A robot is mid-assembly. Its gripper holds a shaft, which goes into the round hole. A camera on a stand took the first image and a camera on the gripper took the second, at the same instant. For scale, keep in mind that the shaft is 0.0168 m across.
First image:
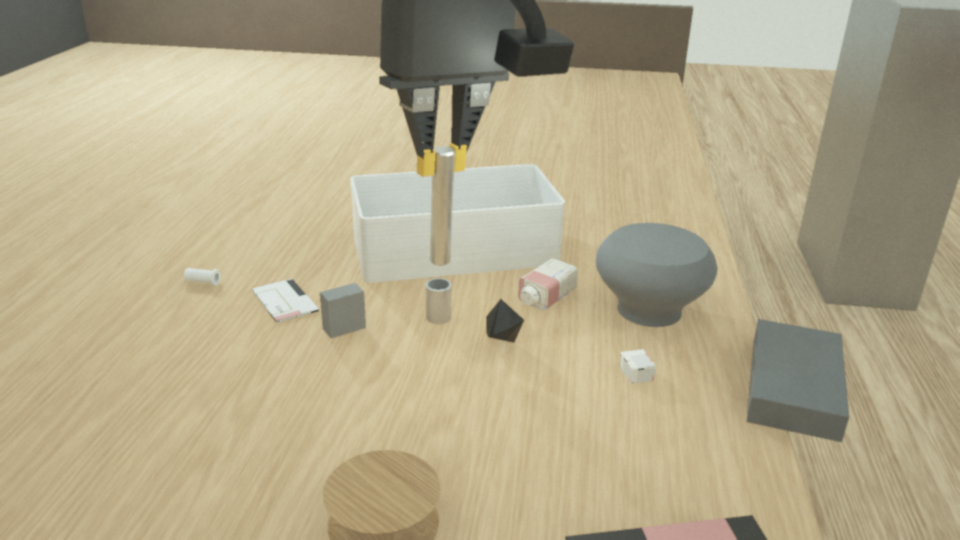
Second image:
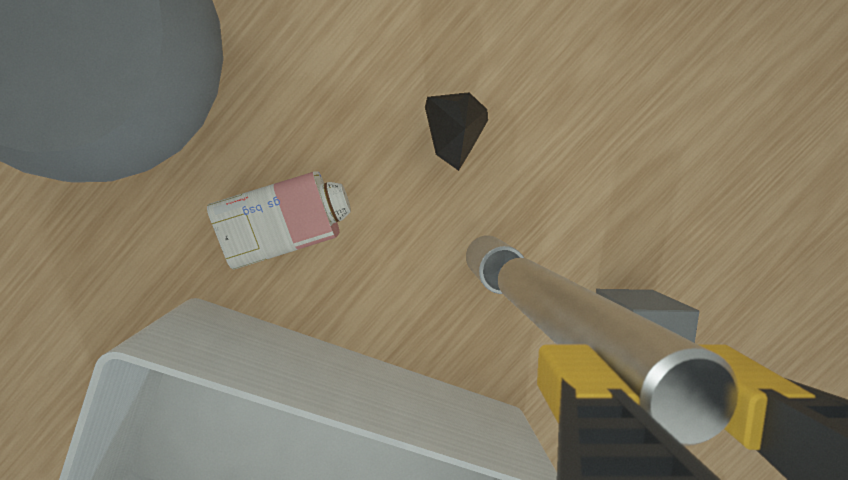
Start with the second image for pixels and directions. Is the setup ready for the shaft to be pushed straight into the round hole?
No. Swing the shaft's rear end 2° down in the image, pivoting on its tip. Shift the shaft 0.0019 m down in the image. Then push it straight in.
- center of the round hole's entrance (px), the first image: (438, 284)
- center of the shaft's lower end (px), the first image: (440, 261)
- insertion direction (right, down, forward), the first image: [-0.02, 0.88, 0.47]
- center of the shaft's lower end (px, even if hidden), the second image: (518, 278)
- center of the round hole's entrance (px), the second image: (503, 270)
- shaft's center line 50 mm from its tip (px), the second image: (574, 317)
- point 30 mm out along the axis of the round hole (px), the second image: (526, 289)
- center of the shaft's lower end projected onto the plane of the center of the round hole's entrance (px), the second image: (503, 266)
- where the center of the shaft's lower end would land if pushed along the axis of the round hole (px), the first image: (440, 285)
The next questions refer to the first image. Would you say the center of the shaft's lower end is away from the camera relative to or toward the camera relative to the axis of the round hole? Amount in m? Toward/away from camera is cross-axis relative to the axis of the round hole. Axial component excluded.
toward, 0.0014 m
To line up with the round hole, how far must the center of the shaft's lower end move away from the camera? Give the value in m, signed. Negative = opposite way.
+0.0014
